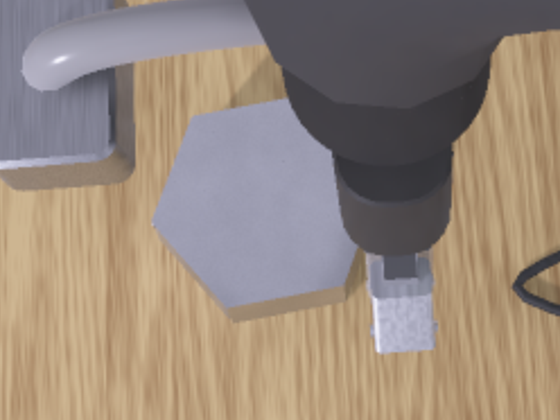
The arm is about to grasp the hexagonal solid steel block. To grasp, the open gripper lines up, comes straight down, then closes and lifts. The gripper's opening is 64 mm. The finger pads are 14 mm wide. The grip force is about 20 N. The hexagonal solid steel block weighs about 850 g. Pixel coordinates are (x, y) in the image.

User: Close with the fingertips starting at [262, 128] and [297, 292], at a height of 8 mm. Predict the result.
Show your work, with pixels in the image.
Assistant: Way in: a finger hits the hexagonal solid steel block at [314, 277].
Answer: A finger hits the hexagonal solid steel block on the way in.
